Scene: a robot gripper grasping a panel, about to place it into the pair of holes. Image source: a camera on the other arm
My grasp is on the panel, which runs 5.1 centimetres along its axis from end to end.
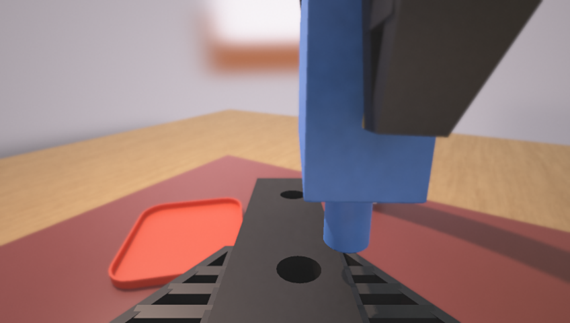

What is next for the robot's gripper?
Swing the panel's back end 2° away from the camera, pivoting on its leading end. Shift the panel 10 mm left and 1 mm toward the camera. Then slide it straight in.

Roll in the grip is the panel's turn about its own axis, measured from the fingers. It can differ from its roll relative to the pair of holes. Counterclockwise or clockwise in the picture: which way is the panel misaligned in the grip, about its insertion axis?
clockwise

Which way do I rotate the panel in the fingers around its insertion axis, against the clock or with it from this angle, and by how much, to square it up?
Against the clock, 2°

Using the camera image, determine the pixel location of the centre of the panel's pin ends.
[331, 198]

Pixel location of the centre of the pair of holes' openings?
[294, 221]

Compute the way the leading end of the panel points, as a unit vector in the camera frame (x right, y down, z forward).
[0.00, 0.96, 0.27]

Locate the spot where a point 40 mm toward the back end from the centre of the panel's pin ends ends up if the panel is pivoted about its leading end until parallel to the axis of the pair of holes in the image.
[337, 43]

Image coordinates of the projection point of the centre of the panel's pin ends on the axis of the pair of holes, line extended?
[295, 198]

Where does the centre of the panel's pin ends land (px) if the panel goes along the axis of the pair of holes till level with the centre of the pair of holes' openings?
[330, 221]

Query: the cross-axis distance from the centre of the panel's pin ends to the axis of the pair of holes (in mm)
10 mm
